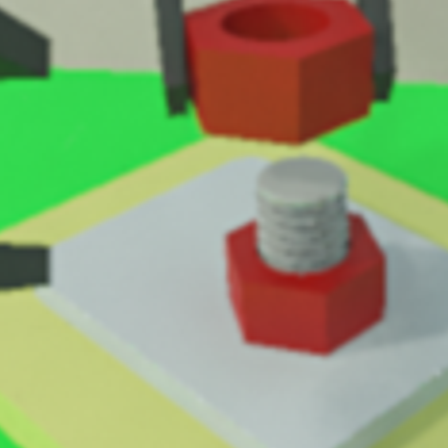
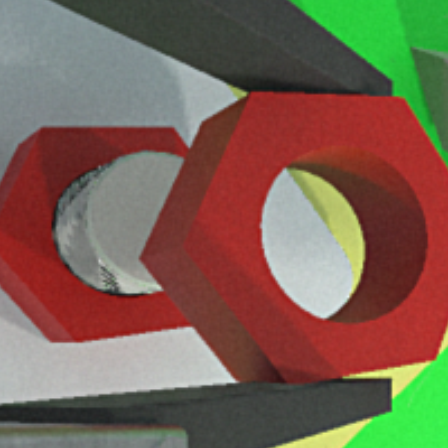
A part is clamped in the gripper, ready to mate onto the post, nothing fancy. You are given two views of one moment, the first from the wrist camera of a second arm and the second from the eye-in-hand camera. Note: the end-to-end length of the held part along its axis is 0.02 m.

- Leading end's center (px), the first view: (277, 106)
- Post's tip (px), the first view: (301, 177)
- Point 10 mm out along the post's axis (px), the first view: (300, 142)
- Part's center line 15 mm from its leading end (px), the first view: (276, 44)
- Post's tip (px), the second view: (163, 219)
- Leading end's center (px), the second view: (291, 247)
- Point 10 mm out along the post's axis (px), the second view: (183, 213)
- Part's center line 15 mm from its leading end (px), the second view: (332, 238)
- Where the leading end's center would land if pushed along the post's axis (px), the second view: (228, 258)
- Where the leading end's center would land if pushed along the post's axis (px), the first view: (281, 201)
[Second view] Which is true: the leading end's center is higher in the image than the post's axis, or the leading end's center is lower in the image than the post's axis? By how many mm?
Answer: 8.9 mm lower
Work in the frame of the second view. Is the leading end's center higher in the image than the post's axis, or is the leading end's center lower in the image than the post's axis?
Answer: Lower
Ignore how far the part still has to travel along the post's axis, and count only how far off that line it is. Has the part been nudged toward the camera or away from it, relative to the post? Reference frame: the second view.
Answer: Away from it
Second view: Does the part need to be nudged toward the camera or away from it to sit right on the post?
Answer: Toward it
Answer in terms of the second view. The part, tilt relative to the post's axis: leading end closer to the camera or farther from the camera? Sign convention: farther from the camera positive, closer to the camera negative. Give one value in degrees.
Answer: +2
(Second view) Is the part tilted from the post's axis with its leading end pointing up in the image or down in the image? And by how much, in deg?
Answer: 1 deg down
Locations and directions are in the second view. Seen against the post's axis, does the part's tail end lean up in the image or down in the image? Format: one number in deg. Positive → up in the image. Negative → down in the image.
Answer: +1
